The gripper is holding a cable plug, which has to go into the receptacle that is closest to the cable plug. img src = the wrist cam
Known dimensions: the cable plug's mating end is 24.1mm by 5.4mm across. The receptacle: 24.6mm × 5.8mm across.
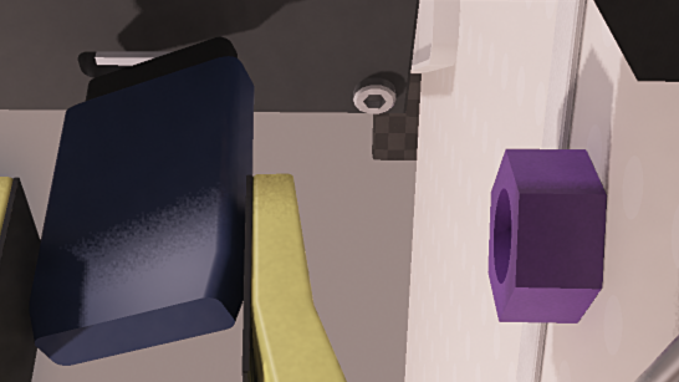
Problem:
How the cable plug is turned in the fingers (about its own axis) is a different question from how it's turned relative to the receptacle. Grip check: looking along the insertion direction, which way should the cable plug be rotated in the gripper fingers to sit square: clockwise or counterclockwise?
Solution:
Clockwise
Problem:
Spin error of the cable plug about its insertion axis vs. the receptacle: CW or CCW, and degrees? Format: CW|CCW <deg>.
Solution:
CCW 19.8
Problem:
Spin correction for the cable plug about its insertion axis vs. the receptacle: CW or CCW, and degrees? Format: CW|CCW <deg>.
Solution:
CW 19.8
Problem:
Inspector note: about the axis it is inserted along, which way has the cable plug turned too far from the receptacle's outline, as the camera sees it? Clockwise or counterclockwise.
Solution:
counterclockwise
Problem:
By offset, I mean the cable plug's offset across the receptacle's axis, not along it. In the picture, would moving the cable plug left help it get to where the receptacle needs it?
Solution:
Yes
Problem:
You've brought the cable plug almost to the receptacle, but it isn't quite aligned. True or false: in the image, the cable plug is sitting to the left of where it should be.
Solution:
False
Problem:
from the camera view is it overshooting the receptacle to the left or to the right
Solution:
to the right
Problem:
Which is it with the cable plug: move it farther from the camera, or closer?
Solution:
Move it farther from the camera, 3.7 mm.
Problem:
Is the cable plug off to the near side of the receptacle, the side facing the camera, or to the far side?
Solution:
near
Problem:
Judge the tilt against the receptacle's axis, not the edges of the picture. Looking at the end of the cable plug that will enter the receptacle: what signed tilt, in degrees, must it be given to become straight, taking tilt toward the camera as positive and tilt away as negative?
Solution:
6.2°
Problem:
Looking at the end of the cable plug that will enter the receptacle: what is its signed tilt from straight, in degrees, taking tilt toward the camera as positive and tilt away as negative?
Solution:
-6.2°
